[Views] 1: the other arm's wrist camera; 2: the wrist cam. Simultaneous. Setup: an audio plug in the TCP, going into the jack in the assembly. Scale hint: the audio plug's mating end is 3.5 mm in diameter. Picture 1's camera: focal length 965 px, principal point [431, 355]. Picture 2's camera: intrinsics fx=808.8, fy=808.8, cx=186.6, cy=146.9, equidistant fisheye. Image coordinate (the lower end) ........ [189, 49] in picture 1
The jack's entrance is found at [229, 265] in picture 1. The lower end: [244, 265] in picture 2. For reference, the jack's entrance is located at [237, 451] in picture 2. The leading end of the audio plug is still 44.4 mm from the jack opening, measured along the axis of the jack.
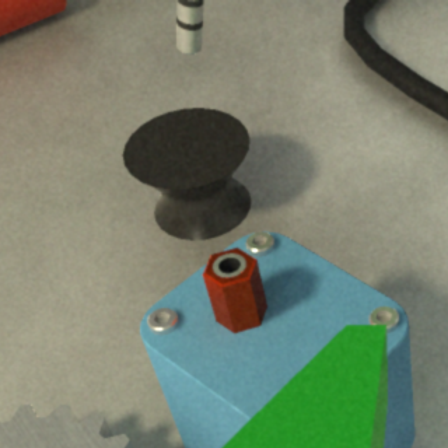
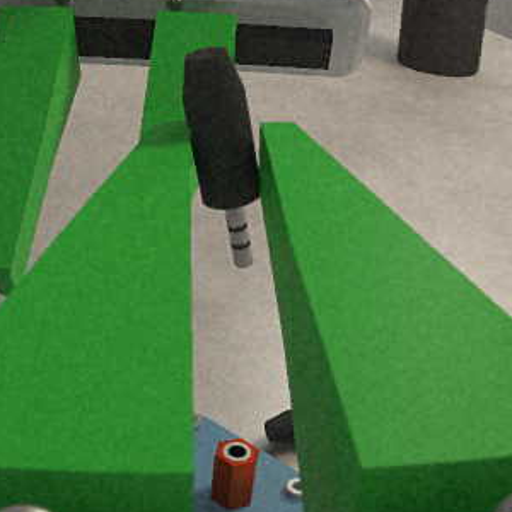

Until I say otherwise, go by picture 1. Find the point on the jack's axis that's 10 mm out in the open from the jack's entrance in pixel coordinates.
[218, 224]
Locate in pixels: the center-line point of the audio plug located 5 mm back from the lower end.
[190, 18]
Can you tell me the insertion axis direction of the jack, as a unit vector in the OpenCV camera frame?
[0.02, 0.62, 0.78]
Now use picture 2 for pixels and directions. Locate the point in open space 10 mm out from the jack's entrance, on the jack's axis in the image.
[241, 415]
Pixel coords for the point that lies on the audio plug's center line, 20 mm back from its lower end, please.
[226, 163]
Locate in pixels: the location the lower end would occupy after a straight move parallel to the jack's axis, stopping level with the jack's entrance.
[225, 449]
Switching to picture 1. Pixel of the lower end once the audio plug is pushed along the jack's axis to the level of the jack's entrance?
[242, 267]
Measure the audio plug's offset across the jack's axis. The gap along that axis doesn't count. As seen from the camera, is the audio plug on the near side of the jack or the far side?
near
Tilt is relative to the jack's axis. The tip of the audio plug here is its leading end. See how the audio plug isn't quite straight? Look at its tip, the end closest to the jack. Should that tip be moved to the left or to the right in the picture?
Right
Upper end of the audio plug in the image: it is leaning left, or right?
right
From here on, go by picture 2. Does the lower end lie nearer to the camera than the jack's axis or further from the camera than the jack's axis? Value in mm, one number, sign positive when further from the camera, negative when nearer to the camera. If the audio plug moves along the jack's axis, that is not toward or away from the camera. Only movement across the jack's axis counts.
0.4
